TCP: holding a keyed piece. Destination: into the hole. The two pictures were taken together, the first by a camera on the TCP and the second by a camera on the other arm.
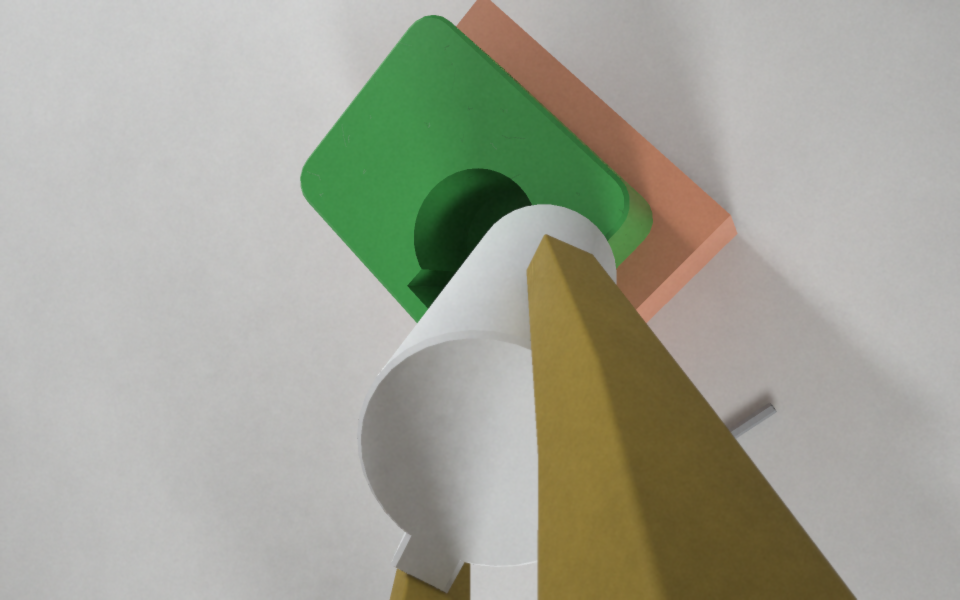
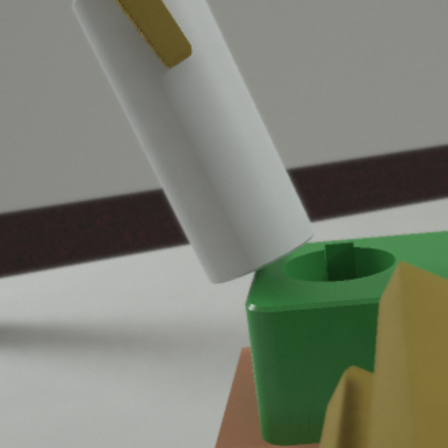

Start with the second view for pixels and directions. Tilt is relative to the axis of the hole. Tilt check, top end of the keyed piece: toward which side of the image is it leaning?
Left

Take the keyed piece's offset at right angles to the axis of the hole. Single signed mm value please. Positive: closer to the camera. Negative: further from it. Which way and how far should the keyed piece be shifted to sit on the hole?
-6.0

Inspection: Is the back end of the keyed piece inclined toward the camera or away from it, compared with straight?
The back end is inclined 6.5° away from the camera.

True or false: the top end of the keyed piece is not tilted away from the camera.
False

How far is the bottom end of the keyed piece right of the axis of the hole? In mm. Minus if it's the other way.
-24.0

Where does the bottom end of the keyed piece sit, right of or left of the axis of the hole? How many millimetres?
left, 24.0 mm

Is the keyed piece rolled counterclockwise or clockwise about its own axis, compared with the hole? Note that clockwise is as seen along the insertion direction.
counterclockwise

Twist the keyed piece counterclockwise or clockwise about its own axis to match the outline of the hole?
clockwise

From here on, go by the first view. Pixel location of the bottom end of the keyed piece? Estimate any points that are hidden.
(544, 274)

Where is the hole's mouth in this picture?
(473, 235)

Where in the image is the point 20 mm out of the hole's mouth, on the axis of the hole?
(444, 229)

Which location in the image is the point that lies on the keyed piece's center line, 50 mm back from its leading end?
(521, 344)

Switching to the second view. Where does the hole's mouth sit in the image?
(339, 263)

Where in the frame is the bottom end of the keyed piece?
(263, 258)

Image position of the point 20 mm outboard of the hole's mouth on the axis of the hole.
(333, 204)

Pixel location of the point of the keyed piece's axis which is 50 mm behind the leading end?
(192, 112)

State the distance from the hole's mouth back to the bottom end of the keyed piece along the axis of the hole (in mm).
6.2 mm

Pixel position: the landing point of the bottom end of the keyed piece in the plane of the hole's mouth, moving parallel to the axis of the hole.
(265, 276)

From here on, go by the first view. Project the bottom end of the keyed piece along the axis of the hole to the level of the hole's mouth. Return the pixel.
(550, 274)

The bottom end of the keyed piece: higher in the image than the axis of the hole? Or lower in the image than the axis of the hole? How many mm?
lower, 7.2 mm
